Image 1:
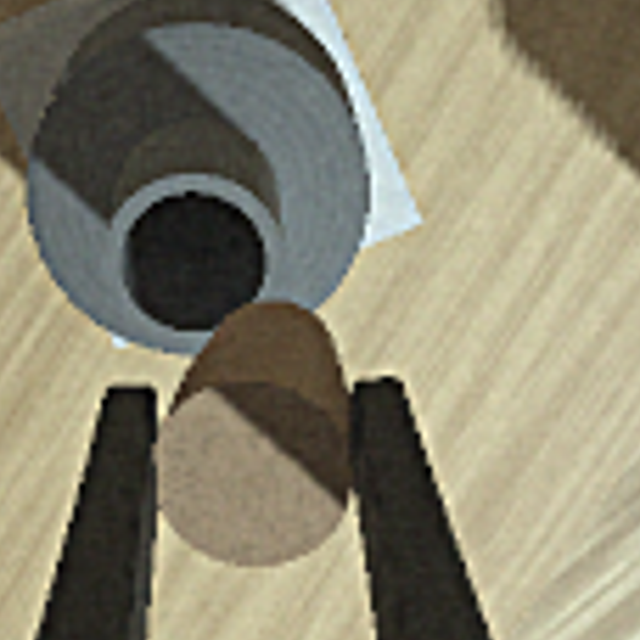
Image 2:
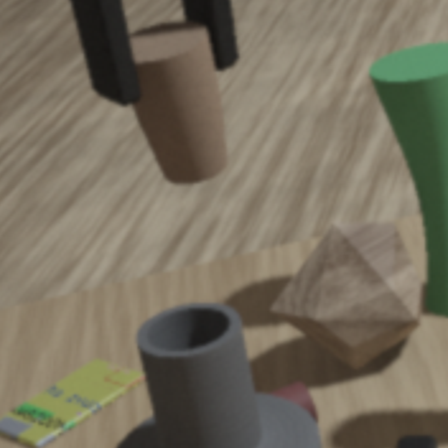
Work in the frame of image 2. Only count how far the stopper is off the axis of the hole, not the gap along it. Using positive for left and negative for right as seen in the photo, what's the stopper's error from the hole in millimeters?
-9 mm

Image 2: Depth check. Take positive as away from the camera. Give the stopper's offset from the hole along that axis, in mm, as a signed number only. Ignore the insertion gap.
+5

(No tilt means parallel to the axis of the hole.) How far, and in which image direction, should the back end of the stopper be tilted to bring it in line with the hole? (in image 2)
4° to the right

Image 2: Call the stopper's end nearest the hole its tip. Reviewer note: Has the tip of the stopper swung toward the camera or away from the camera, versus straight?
The tip has swung 3° away from the camera.

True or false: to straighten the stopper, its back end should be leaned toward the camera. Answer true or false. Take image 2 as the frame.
false
